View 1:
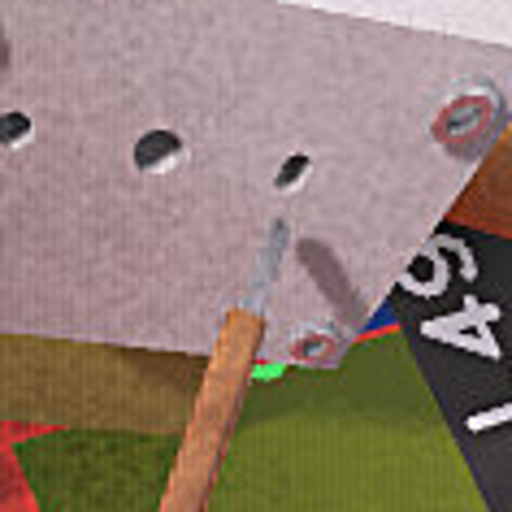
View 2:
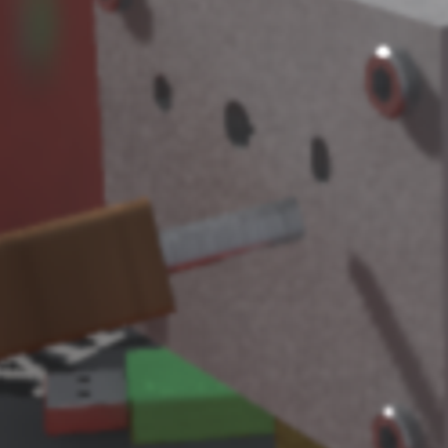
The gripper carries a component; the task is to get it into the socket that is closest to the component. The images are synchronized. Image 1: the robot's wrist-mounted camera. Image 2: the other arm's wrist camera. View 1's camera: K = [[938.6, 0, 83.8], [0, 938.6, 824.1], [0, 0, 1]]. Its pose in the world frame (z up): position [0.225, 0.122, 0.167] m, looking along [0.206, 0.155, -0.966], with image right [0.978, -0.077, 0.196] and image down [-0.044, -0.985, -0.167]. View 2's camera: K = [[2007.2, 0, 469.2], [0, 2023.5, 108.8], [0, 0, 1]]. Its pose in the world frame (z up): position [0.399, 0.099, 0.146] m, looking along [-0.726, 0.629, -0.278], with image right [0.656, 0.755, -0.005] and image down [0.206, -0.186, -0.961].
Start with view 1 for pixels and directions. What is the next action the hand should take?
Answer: Swing the component's back end 21° right, pivoting on its tip. Roll it 11° clockwise, as seen from its back end. Move the component 1.8 mm right and 4.2 mm to the near side. Then slide it straight in.
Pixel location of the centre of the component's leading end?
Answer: (278, 232)
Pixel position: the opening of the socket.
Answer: (293, 173)
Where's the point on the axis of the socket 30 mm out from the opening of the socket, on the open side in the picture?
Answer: (313, 460)
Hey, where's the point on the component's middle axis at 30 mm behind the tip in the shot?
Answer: (184, 506)
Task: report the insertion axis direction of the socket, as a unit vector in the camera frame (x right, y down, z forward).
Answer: [-0.02, -0.99, 0.17]
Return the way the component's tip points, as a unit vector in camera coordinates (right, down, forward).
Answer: [0.32, -0.94, 0.07]
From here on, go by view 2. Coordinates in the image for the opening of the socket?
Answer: (320, 160)
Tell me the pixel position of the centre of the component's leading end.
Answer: (299, 217)
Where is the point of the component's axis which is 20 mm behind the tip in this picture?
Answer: (69, 279)
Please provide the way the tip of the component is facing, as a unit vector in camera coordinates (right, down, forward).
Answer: [0.93, -0.24, 0.26]
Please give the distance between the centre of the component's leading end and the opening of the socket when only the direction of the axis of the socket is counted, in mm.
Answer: 2.4 mm
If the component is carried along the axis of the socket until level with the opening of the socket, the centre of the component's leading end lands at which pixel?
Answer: (322, 211)
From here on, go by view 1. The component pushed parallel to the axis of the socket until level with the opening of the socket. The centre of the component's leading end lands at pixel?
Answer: (277, 211)
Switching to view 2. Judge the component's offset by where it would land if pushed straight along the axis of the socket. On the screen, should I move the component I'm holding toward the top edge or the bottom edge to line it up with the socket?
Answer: top
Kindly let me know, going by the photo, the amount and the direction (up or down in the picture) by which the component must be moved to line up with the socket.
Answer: Up, 4.3 mm
